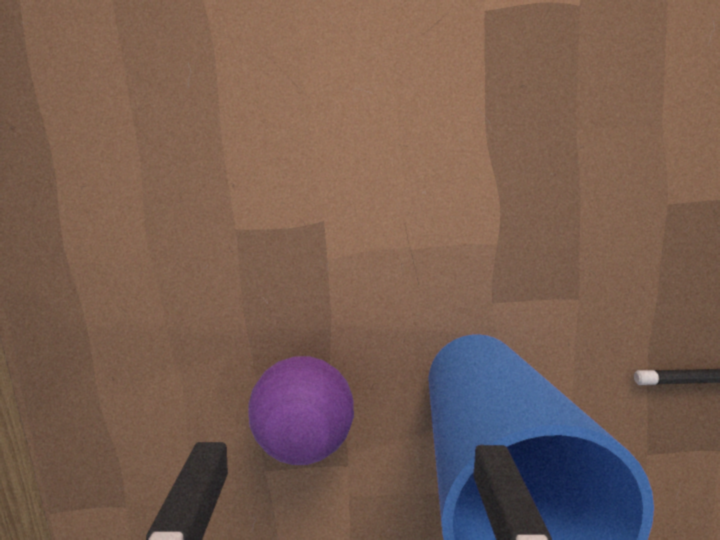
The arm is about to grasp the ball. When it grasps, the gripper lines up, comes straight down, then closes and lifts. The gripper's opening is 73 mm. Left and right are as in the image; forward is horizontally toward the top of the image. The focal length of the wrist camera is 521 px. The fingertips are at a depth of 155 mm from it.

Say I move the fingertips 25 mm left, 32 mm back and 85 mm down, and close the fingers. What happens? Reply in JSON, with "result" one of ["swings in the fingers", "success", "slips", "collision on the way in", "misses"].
{"result": "success"}

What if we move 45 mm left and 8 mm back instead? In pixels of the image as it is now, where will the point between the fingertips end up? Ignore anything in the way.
(201, 485)

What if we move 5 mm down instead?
(351, 450)

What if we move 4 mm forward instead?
(351, 448)

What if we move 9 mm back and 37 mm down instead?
(352, 423)

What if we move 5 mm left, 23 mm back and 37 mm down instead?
(338, 458)

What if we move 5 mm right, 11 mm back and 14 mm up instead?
(370, 526)

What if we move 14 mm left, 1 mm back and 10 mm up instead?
(299, 486)
